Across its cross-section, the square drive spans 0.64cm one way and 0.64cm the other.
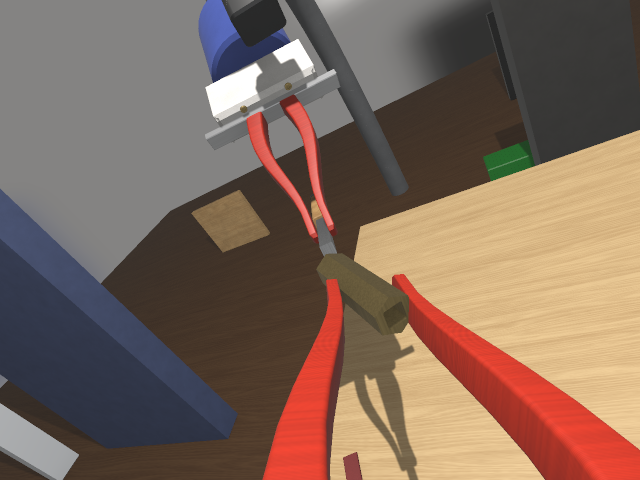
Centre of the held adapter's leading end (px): (332, 268)
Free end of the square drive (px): (328, 250)
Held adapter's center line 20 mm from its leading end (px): (357, 287)
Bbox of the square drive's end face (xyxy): [319, 241, 337, 258]
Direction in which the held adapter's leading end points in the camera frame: [-0.40, -0.27, 0.88]
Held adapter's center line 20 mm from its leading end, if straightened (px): (336, 287)
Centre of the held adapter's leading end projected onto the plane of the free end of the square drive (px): (327, 247)
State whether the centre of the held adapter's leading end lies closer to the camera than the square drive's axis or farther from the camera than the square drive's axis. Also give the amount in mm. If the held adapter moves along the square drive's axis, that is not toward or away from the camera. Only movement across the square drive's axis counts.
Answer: 1.5 mm closer
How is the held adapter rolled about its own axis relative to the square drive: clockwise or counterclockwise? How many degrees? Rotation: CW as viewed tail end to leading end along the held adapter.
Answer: 0.6 degrees clockwise
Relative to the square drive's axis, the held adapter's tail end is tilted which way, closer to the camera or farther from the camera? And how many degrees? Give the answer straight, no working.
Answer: 7.0 degrees farther
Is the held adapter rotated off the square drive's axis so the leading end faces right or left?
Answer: Left
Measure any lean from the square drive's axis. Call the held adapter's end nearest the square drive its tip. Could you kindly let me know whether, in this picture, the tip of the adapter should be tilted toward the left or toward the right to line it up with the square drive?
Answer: The tip should be tilted toward the right.
